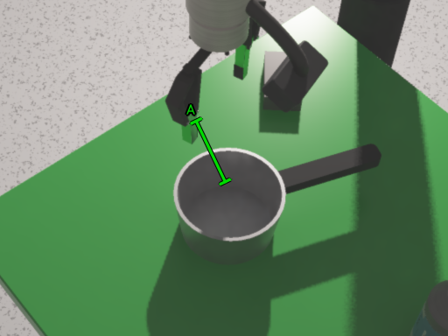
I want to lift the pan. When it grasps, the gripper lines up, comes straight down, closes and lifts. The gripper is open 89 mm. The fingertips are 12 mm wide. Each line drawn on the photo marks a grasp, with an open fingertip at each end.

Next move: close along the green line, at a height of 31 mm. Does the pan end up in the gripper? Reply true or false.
true
